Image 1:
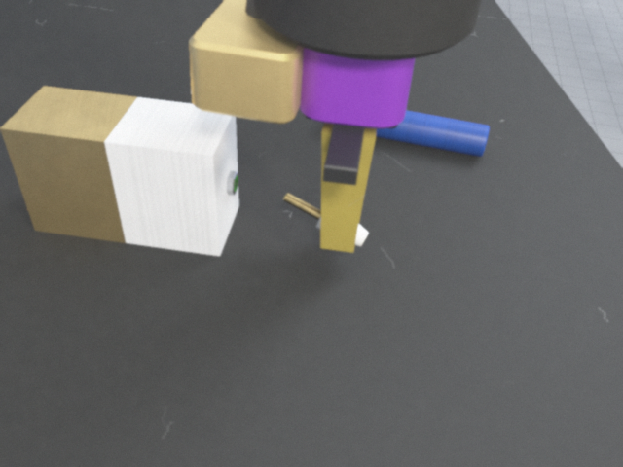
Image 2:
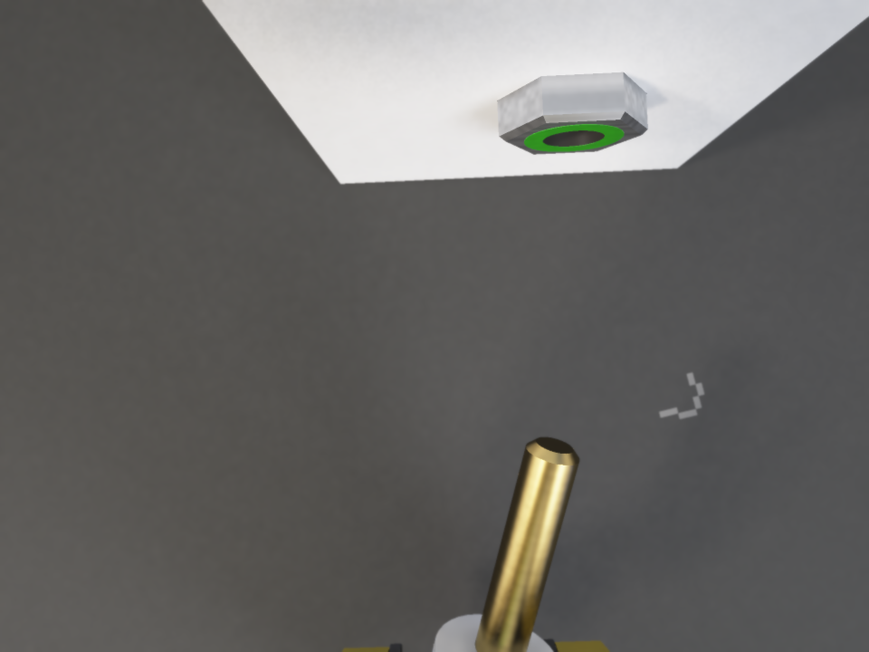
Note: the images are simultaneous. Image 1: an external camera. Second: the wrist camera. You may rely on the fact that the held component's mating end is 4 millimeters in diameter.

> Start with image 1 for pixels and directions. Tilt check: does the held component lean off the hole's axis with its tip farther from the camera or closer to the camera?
Farther
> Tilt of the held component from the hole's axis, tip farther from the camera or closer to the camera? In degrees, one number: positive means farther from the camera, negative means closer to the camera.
2.7
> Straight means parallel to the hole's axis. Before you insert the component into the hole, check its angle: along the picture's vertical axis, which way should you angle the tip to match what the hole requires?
Down
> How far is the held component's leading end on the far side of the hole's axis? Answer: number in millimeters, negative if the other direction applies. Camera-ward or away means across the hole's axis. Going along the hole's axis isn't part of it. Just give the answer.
0
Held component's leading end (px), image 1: [285, 196]
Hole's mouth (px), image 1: [236, 183]
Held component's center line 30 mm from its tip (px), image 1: [347, 230]
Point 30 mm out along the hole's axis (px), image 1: [305, 192]
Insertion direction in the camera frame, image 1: [-0.99, -0.13, 0.08]
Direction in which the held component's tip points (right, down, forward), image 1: [-0.87, -0.48, 0.09]
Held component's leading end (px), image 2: [554, 445]
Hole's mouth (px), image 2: [573, 138]
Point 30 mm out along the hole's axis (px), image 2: [592, 568]
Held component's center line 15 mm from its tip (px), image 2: [507, 623]
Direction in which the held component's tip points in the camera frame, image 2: [0.21, -0.95, -0.23]
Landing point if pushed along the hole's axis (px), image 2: [541, 146]
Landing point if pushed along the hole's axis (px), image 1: [235, 189]
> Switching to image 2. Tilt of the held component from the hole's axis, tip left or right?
Right
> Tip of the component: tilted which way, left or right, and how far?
16.6° to the right
